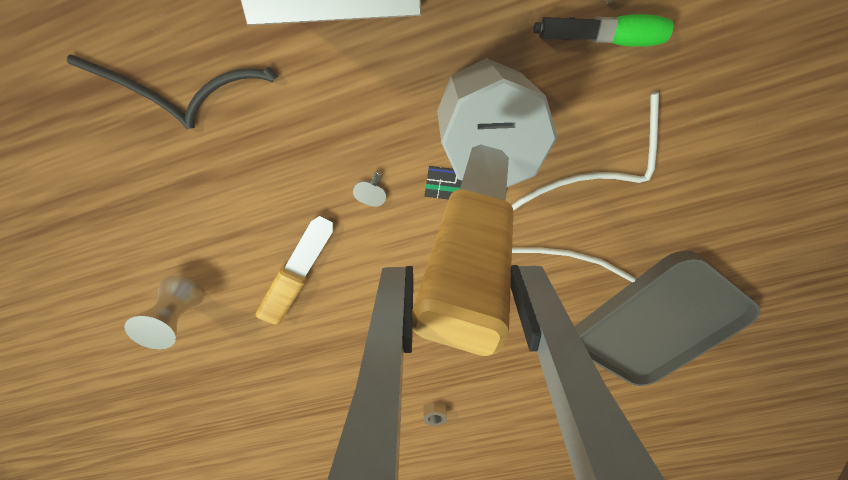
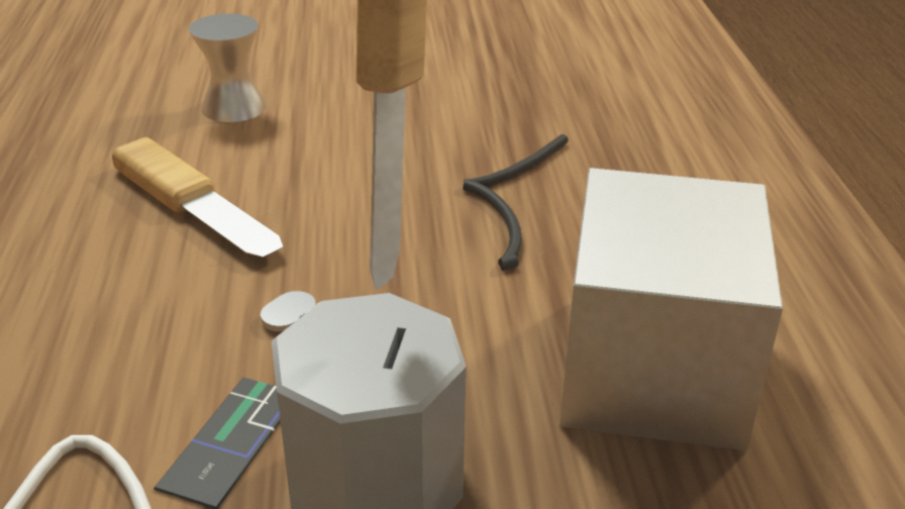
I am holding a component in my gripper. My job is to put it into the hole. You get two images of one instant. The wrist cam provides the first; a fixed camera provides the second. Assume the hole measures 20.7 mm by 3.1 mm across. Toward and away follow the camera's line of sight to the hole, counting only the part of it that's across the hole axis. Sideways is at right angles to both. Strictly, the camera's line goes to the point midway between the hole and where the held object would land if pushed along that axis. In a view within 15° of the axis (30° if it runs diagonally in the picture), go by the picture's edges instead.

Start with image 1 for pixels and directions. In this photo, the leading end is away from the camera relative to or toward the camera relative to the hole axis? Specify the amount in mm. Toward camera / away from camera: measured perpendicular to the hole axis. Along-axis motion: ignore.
away, 1 mm
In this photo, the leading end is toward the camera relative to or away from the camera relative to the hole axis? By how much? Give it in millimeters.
away, 1 mm
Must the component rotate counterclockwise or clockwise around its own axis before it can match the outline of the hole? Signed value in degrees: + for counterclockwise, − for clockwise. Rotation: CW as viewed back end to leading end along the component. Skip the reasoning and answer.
14
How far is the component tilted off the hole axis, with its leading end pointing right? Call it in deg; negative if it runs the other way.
11
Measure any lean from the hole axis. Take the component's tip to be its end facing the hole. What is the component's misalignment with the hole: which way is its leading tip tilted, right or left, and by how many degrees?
Right, 11 degrees
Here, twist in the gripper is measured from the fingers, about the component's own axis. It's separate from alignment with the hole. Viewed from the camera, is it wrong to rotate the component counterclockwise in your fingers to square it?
No
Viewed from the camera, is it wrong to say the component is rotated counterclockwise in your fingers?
Yes
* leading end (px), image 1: [491, 147]
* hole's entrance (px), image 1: [496, 125]
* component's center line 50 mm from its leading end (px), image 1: [483, 192]
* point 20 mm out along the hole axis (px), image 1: [502, 138]
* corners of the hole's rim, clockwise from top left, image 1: [477, 123], [515, 122], [515, 127], [477, 129]
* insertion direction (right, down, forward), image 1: [-0.01, -0.55, 0.83]
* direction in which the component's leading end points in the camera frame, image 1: [0.20, -0.55, 0.81]
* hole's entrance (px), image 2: [394, 347]
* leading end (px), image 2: [384, 283]
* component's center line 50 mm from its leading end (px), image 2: [389, 130]
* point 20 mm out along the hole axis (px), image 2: [393, 298]
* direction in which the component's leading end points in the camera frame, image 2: [-0.05, 0.92, 0.39]
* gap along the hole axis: 21 mm
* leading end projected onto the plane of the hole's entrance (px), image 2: [386, 334]
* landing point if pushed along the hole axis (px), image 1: [485, 134]
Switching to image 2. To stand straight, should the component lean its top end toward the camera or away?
toward
